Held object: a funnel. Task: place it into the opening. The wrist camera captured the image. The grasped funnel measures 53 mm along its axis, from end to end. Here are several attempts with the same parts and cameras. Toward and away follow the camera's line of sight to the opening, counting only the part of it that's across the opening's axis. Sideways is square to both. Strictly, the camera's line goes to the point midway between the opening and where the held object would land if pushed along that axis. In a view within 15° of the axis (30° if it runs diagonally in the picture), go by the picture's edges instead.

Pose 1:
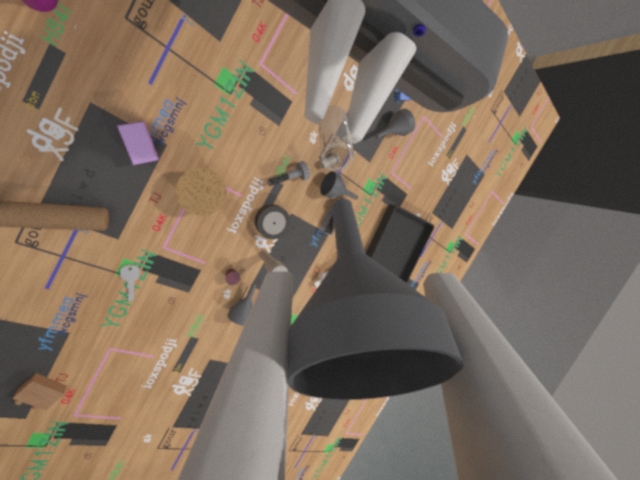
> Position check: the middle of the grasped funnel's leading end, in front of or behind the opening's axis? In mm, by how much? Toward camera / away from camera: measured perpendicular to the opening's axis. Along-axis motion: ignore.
Behind, 2.1 mm

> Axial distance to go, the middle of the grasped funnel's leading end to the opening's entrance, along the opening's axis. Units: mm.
24.7 mm

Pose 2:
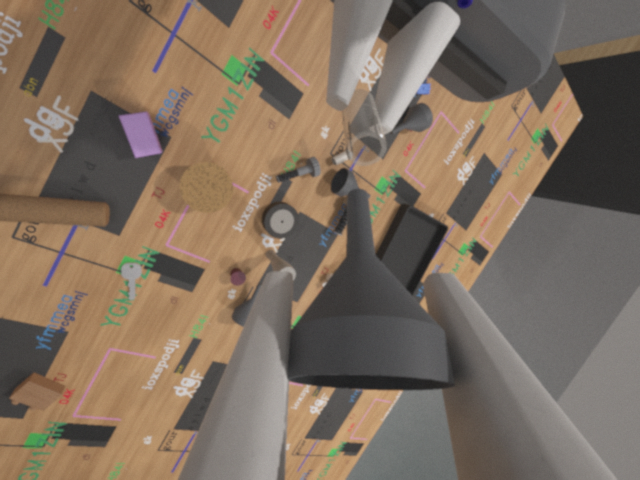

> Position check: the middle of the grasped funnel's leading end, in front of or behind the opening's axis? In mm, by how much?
Behind, 7.8 mm

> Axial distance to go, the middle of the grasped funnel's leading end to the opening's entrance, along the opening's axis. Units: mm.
11.7 mm

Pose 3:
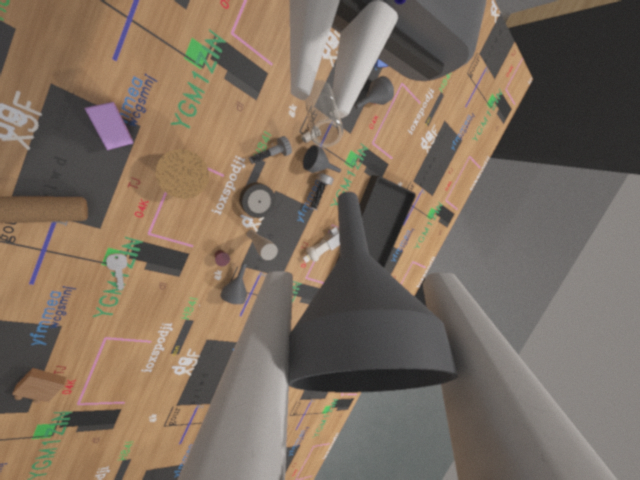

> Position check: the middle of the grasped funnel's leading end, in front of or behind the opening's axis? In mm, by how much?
Behind, 0.8 mm

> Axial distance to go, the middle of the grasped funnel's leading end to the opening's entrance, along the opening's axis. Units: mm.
34.0 mm

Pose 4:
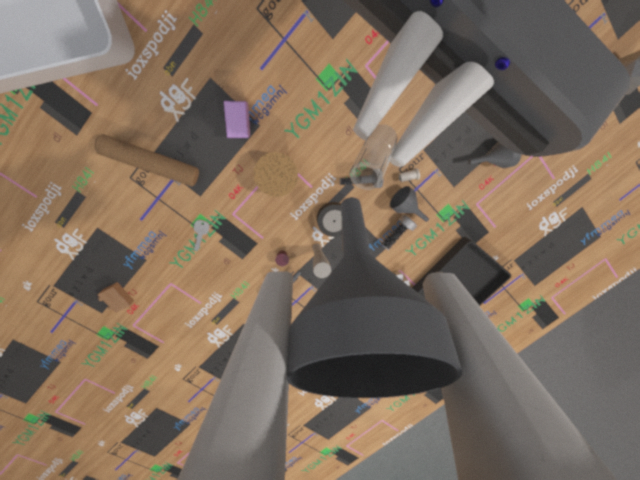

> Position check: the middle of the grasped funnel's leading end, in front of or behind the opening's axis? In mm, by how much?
In front, 4.0 mm

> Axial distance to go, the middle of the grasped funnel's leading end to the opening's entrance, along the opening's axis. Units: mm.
21.1 mm

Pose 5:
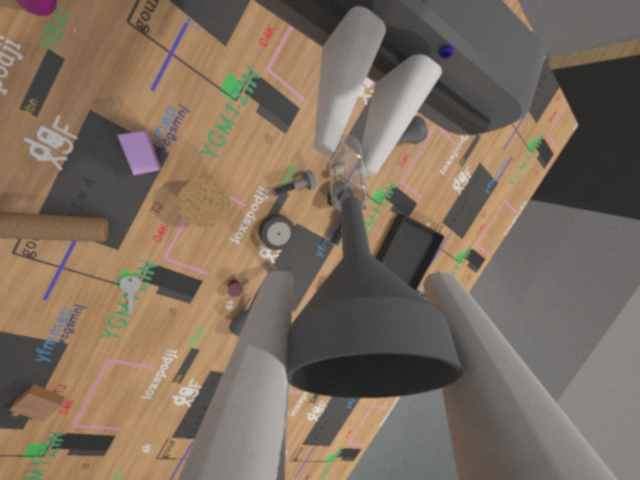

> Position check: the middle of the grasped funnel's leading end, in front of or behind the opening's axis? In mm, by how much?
0.0 mm

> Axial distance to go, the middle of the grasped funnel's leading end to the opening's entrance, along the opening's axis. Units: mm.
2.6 mm

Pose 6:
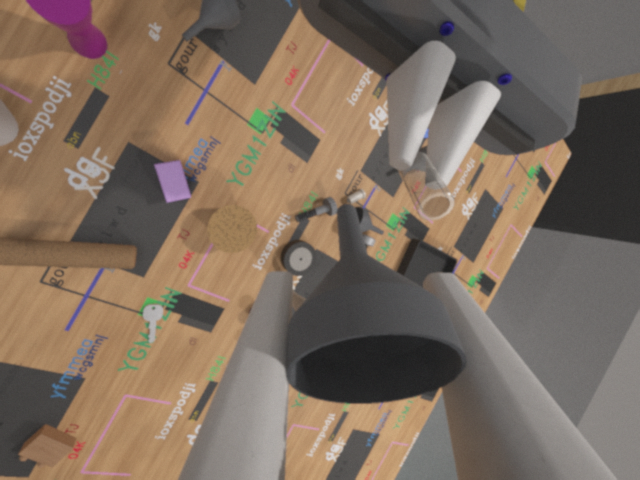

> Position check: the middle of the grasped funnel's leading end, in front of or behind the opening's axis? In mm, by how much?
In front, 16.4 mm

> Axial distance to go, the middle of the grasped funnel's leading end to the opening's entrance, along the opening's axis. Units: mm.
5.1 mm

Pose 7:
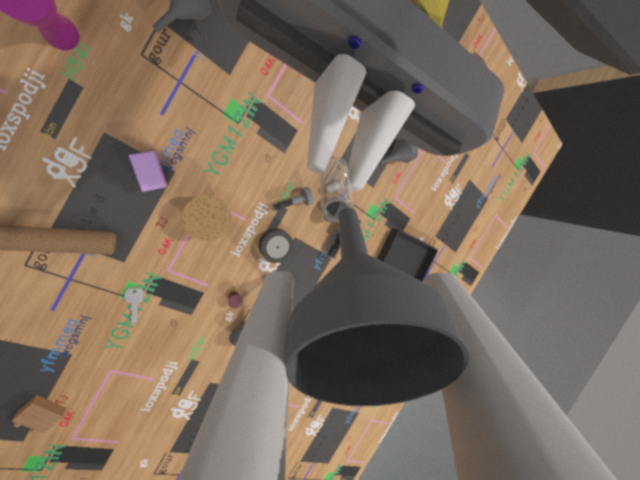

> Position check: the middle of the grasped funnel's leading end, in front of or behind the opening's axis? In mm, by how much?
In front, 8.6 mm

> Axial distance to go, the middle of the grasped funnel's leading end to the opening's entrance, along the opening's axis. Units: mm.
12.9 mm
